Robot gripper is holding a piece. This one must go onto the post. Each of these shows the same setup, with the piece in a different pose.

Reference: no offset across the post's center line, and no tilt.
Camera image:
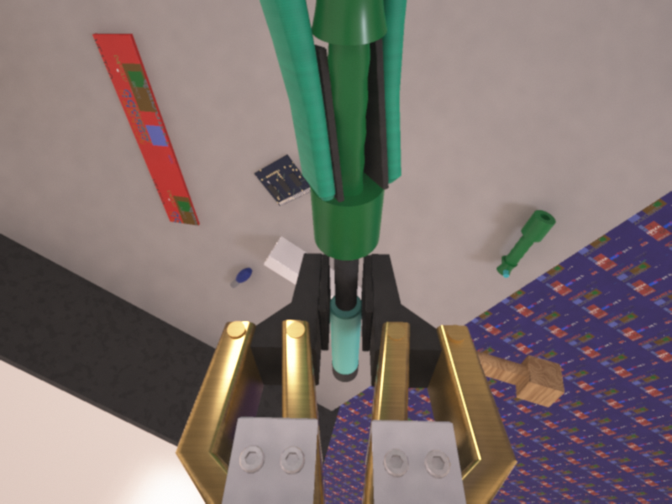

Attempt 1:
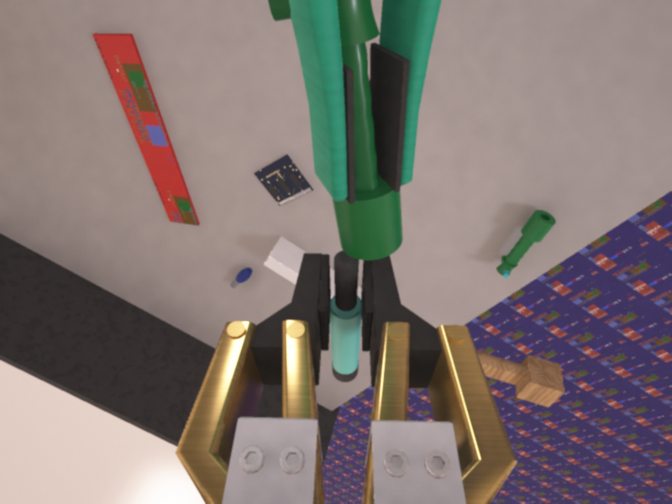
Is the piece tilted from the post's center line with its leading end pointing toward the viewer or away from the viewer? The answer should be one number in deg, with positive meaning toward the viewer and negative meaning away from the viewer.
10
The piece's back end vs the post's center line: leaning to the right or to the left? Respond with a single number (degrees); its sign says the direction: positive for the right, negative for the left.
-9
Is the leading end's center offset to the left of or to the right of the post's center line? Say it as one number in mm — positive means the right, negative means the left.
6.7
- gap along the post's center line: 4.0 mm

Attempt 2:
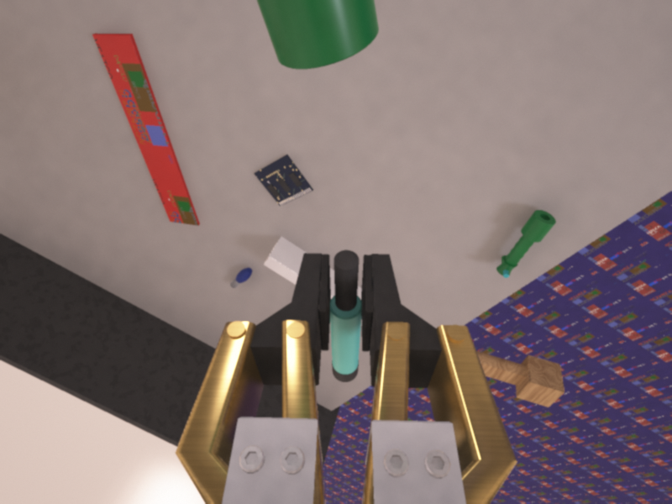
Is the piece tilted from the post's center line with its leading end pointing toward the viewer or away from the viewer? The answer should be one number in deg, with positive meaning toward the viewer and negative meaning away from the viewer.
3
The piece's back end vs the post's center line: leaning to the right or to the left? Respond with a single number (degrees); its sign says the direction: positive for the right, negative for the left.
-14
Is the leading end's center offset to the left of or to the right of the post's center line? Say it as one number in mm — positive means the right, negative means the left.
-3.6
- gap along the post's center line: 57.9 mm

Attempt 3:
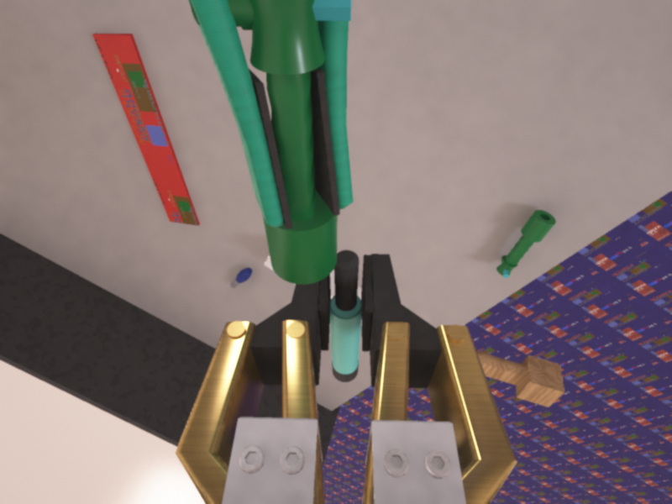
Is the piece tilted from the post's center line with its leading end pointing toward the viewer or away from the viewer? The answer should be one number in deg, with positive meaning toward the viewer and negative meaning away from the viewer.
2
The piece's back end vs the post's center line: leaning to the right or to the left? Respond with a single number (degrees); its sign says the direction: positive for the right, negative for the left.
1
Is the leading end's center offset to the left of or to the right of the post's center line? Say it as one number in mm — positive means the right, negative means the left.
-11.5
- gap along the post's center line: 5.7 mm

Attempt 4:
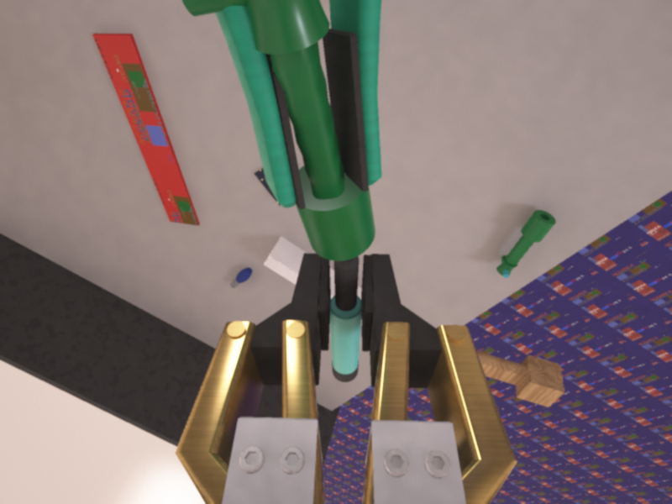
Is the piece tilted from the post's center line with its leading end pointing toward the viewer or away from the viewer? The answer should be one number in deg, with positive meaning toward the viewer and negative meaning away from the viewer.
-4
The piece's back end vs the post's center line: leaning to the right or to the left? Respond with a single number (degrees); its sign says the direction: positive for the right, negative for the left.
-9
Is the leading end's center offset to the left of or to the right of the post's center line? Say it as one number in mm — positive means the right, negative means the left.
-1.2
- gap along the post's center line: 10.8 mm

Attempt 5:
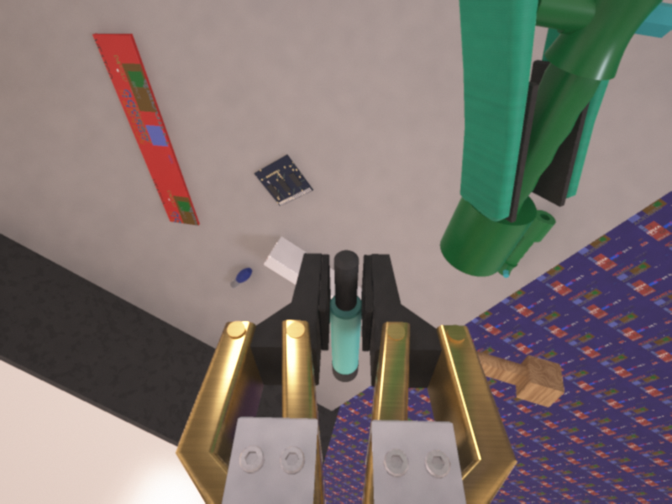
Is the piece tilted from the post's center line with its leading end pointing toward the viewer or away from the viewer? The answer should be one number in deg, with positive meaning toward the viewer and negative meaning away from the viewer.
5
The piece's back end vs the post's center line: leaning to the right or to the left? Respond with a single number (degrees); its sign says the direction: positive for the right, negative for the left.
7
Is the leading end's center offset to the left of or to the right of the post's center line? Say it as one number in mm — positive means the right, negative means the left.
32.9
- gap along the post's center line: 2.6 mm

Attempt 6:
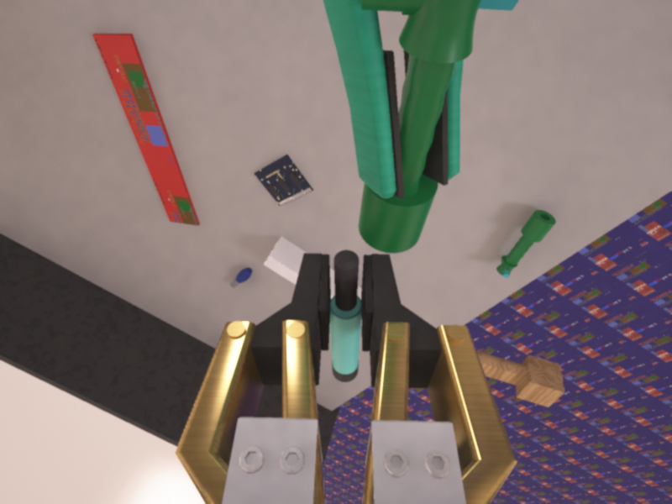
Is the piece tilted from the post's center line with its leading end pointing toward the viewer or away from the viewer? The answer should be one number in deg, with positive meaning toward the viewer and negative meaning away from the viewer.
-5
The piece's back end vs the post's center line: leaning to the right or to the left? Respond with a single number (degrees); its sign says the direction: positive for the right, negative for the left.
4
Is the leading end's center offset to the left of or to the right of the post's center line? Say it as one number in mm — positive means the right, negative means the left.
11.2
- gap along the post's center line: 6.7 mm

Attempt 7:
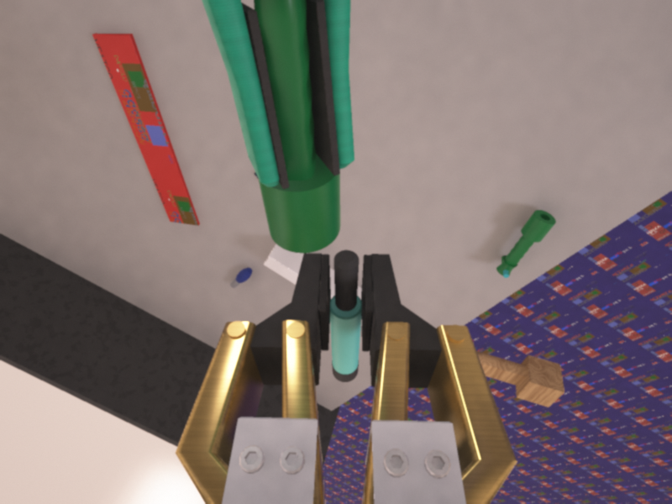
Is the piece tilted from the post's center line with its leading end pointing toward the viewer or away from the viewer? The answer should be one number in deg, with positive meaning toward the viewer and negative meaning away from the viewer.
0
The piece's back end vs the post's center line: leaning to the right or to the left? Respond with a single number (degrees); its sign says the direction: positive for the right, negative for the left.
0
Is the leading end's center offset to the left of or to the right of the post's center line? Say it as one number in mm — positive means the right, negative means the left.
-10.4
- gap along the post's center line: 16.6 mm
